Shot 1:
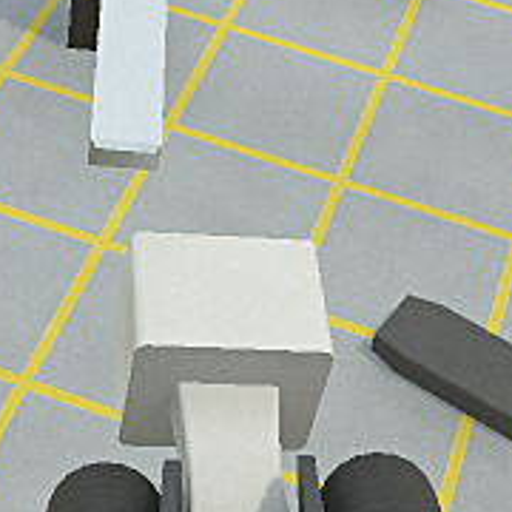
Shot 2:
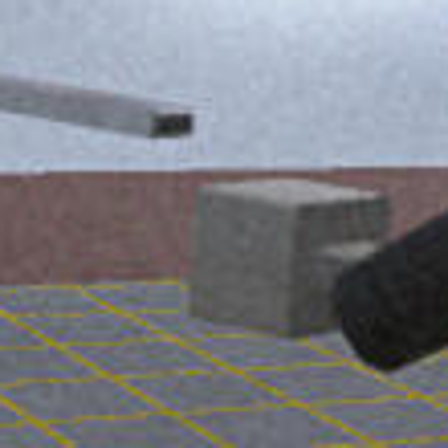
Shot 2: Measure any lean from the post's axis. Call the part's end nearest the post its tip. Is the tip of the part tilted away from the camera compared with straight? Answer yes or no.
no
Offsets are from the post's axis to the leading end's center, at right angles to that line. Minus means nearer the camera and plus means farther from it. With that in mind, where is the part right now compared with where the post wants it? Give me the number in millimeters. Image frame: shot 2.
+13.2 mm
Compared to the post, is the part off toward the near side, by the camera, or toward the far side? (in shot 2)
Toward the far side, 13.2 mm.
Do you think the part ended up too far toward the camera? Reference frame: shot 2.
No
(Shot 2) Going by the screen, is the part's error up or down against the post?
The error is down on the screen.
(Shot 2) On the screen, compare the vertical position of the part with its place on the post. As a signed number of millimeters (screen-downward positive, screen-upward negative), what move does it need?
-12.5 mm
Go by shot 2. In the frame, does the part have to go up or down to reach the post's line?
It has to go up in the frame.
